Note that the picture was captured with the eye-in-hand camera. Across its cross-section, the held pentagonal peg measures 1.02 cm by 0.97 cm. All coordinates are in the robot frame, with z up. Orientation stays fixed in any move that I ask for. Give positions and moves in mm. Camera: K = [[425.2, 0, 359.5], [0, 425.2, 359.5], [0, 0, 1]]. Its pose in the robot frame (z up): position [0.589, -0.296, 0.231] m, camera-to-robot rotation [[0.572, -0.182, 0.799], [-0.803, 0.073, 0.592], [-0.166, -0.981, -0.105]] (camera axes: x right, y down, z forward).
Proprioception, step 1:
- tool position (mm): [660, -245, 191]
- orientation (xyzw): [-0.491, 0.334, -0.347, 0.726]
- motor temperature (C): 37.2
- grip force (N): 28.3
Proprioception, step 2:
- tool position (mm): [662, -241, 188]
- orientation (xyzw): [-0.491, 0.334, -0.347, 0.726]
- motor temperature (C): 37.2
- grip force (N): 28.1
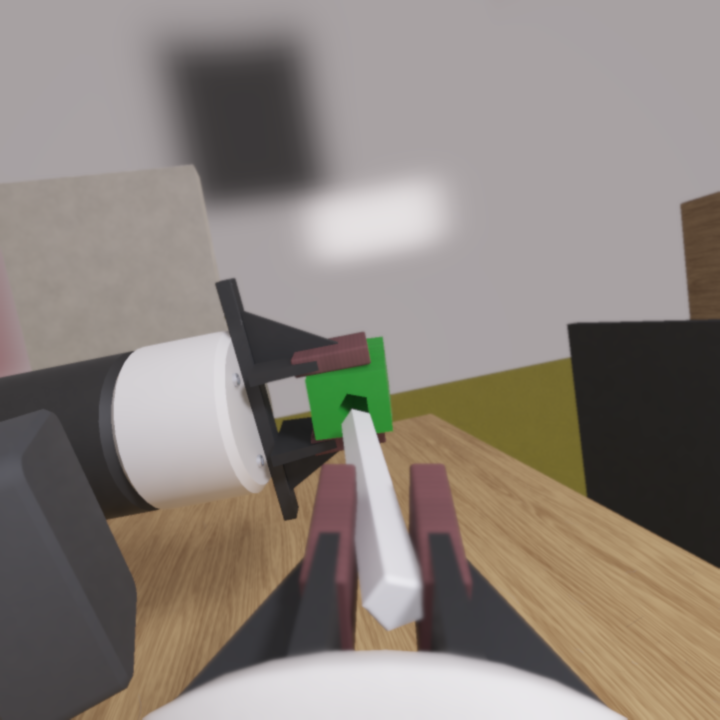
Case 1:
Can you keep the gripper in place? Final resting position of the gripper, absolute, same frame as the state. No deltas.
[662, -241, 188]
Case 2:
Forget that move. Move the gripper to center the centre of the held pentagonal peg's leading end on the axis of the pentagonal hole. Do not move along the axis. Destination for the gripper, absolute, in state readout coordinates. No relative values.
[661, -240, 190]
